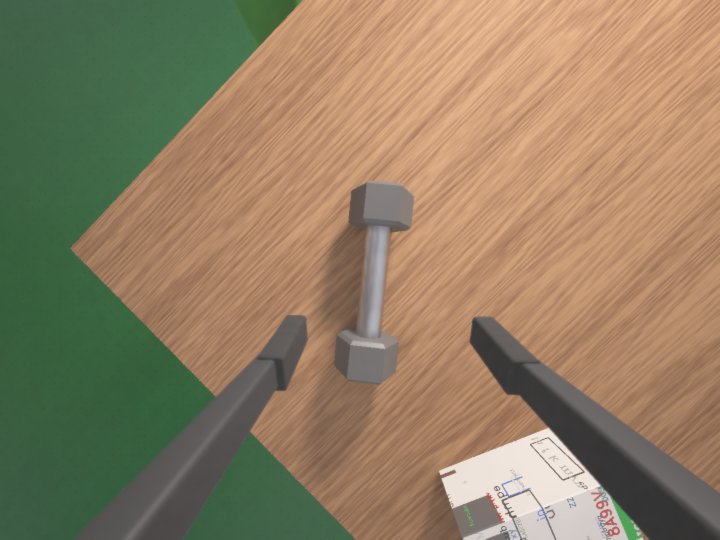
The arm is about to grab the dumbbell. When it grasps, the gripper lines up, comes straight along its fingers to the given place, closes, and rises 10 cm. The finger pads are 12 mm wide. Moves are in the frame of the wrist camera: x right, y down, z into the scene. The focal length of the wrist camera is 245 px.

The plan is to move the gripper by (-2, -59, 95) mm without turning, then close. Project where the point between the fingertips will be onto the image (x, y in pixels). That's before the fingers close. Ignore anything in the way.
(373, 237)

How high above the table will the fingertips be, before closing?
35 mm

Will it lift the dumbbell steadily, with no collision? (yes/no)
no

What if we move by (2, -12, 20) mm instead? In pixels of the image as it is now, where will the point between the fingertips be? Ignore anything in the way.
(387, 300)

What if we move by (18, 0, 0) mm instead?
(424, 329)

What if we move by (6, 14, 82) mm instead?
(384, 322)

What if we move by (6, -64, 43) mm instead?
(389, 218)
